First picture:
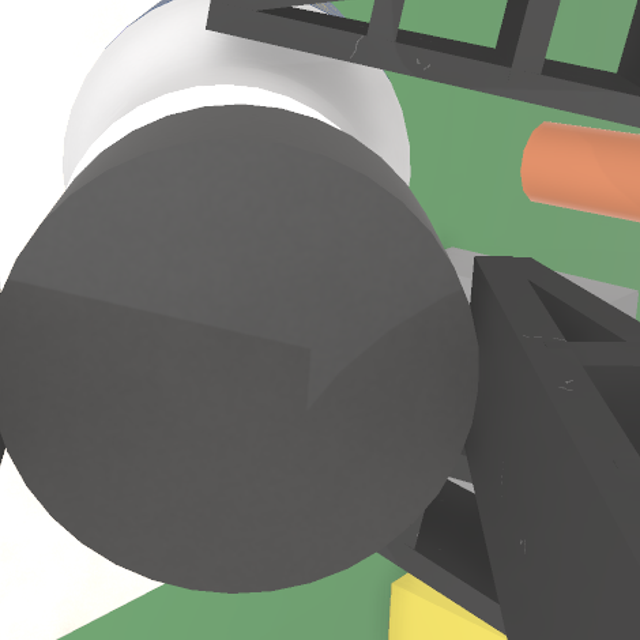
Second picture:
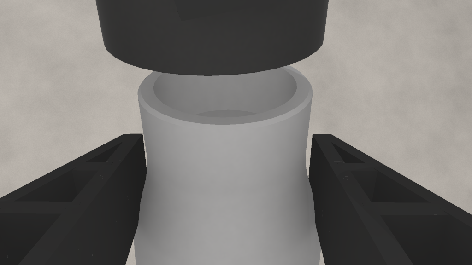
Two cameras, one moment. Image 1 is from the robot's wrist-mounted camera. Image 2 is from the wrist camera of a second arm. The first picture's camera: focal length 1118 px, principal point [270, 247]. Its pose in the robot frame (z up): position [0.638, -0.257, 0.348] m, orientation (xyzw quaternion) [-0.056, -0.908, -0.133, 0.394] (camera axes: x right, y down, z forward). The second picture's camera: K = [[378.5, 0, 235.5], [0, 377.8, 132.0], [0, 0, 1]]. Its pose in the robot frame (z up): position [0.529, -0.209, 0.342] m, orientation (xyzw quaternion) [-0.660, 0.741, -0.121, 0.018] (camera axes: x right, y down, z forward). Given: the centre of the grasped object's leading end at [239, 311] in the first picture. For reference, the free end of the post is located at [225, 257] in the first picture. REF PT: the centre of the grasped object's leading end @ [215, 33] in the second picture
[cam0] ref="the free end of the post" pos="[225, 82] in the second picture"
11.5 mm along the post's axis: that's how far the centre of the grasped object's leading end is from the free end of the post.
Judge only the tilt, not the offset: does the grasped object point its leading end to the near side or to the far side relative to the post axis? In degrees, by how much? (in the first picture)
0°
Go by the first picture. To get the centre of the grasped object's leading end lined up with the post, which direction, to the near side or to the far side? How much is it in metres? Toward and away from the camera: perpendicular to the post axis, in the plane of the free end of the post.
Near side, 0.0020 m
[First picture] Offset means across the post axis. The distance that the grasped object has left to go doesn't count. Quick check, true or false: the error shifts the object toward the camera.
False
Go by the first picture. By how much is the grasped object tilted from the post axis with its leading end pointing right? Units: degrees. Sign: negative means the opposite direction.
0
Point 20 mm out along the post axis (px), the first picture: [216, 319]
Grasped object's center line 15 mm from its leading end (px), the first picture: [234, 368]
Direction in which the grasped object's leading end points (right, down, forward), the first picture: [0.00, -0.28, 0.96]
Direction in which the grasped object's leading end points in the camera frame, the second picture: [0.00, 0.85, 0.53]
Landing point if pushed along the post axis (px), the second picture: [216, 86]
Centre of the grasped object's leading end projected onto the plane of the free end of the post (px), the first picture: [242, 275]
